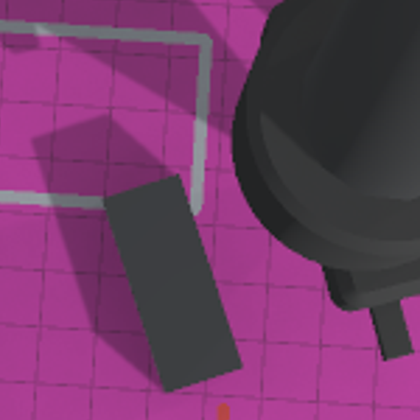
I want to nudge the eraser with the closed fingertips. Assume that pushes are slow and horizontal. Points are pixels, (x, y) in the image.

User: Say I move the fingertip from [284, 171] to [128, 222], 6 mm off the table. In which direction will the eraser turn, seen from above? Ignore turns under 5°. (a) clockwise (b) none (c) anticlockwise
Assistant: c
